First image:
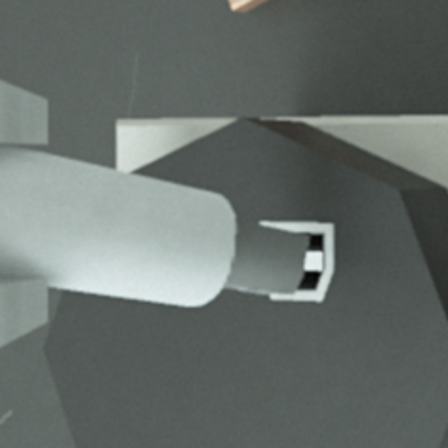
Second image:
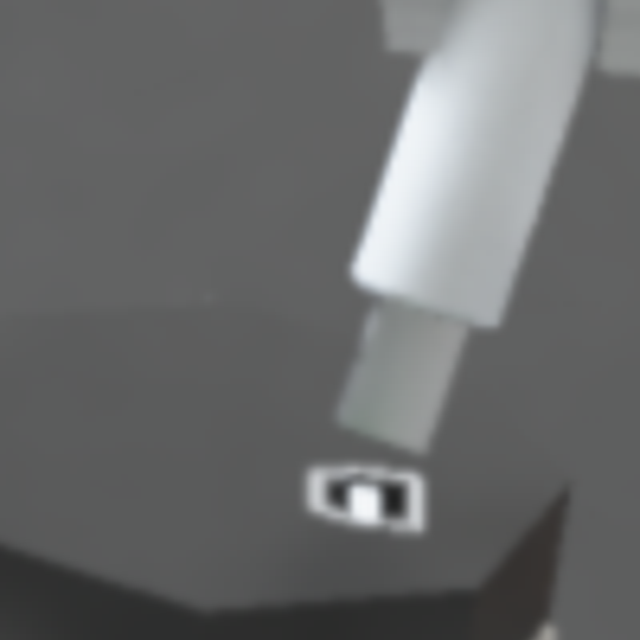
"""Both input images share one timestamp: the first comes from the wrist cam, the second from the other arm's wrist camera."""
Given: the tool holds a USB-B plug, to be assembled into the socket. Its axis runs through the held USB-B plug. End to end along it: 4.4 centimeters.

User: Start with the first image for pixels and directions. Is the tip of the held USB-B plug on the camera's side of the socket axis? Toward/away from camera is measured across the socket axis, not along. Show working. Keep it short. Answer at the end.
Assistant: The first image: tip at [284, 264], socket at [296, 261]
The second image: tip at [378, 436], socket at [365, 496]
Let g be the gap along the axis, d the offset away from the first image's camera, and s the offset downward in the first image
s ≈ 0.2 mm
In the first image it looks 1.5 mm out along the axis: 0.52 g + 0.86 d = 1.5
In the second image it looks 5.2 mm out along the axis: 0.89 g + 0.44 d - 0.1 s = 5.2
Solving: g = 7.1 mm, d = -2.6 mm
=> yes

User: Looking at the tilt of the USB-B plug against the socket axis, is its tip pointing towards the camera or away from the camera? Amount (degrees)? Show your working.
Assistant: Tip at [284, 264]
30 mm back along its center line: [57, 222]
If it were straight, that would be at [117, 290]
The difference has a component of 64.8 px away from the camera
At about 8.36 px/mm, that's 64.8 / 8.36 = 7.8 mm
Its back end leans asin(7.8 / 30) = 15° that way, so its tip points towards the camera
=> 15 deg towards

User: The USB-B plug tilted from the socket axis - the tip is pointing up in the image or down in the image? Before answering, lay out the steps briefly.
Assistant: Tip at [284, 264]
30 mm back along its center line: [57, 222]
If it were straight, that would be at [117, 290]
The difference has a component of 77.6 px up in the image
At about 10.1 px/mm, that's 77.6 / 10.1 = 7.7 mm
Its back end leans asin(7.7 / 30) = 15° that way, so its tip points down in the image
=> down
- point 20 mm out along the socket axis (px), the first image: [201, 275]
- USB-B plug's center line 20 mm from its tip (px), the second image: [454, 215]
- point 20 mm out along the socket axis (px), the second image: [393, 286]
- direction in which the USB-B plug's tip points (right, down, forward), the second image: [-0.31, 0.95, 0.11]
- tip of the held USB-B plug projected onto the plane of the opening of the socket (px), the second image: [368, 510]
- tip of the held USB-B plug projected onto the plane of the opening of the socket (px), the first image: [314, 260]

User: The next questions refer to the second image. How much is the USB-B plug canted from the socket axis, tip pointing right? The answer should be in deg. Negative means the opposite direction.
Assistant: -11
